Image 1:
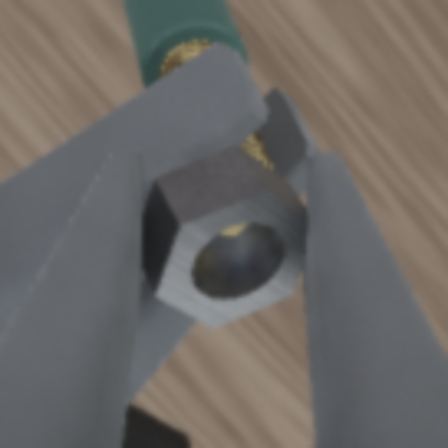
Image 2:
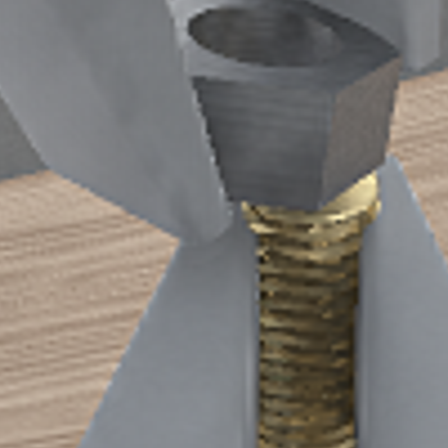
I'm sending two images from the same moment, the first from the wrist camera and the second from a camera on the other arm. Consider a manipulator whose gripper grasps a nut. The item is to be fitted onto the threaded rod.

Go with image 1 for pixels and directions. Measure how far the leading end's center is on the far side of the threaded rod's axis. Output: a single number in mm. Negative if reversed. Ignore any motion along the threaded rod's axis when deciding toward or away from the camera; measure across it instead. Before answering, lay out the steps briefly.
Image 1: leading end at (210, 213), threaded rod at (239, 205)
Image 2: leading end at (248, 150), threaded rod at (310, 180)
Let g be the gap along the axis, d the offset away from image 1's camera, and s the offset to the right in image 1
s ≈ -3.4 mm
In image 1 it looks -0.1 mm out along the axis: 0.64 g + 0.76 d + 0.02 s = -0.1
In image 2 it looks 2.0 mm out along the axis: 0.83 g - 0.27 d + 0.49 s = 2.0
Solving: g = 3.5 mm, d = -3.0 mm
Answer: -3.0

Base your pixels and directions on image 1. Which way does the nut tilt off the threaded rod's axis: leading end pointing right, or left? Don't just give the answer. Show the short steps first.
Leading end at (210, 213)
10 mm back along its center line: (244, 271)
If it were straight, that would be at (227, 273)
The difference has a component of 16.3 px right
At about 9.89 px/mm, that's 16.3 / 9.89 = 1.6 mm
Its tail end leans asin(1.6 / 10) = 9° that way, so its leading end points left
Answer: left
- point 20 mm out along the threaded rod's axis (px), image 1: (280, 327)
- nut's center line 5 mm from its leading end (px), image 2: (258, 83)
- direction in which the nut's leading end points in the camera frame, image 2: [-0.13, 0.94, 0.32]
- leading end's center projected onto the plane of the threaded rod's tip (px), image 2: (249, 191)
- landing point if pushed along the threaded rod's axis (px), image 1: (204, 194)

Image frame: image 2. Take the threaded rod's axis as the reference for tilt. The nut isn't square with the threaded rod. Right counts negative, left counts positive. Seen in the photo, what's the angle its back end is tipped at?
-8°
